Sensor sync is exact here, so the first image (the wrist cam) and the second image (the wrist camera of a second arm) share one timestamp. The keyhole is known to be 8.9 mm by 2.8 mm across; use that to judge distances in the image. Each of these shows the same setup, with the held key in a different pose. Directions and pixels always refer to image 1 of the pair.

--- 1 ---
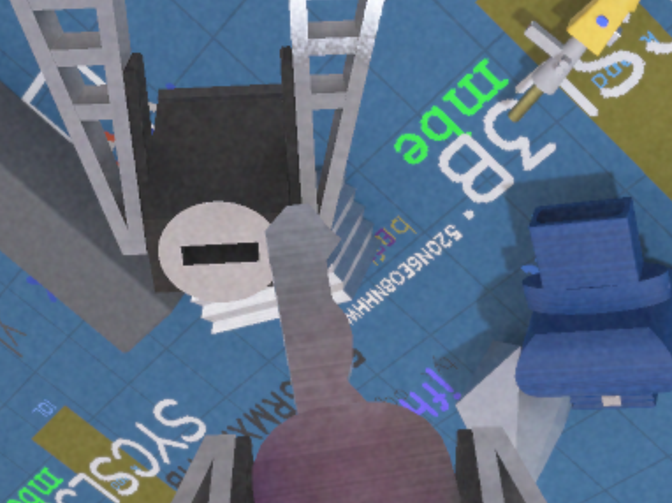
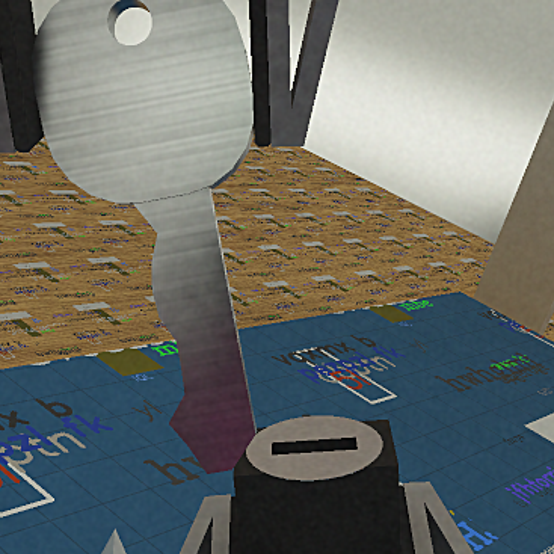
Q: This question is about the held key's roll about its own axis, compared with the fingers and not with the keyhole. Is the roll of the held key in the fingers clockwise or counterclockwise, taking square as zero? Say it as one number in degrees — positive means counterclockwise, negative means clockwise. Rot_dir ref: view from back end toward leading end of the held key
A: -2
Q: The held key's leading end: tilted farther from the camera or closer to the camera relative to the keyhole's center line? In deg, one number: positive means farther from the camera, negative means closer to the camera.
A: -18
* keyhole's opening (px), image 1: [220, 253]

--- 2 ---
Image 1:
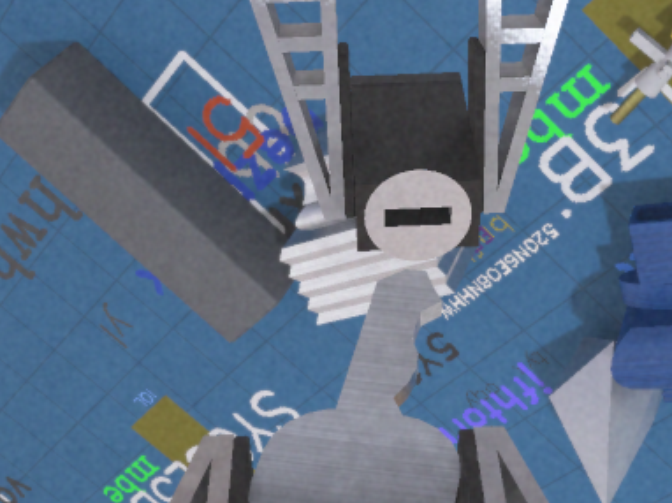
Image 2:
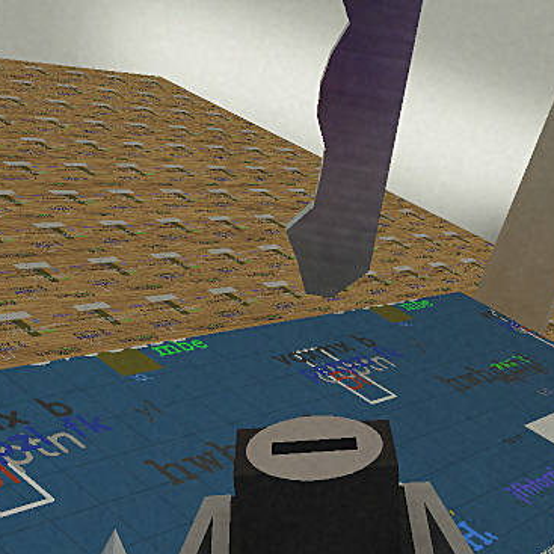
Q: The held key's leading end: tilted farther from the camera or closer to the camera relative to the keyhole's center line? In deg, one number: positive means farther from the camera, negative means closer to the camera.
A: 2
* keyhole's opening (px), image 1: [418, 216]
